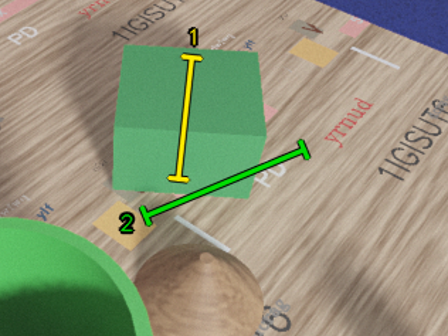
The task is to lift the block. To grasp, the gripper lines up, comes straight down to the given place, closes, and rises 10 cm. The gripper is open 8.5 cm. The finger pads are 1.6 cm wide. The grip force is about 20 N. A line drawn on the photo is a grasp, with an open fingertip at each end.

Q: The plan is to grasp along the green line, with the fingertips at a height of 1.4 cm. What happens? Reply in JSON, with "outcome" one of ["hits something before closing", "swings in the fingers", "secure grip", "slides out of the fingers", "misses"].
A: {"outcome": "slides out of the fingers"}
